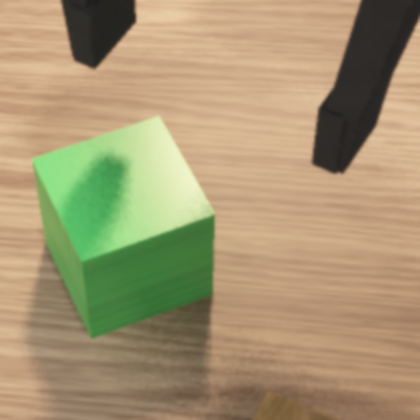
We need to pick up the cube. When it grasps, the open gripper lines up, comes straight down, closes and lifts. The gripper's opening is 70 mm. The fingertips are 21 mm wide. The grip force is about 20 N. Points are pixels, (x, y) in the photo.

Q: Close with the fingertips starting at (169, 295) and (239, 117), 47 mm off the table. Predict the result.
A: The fingers miss it, and close on air.
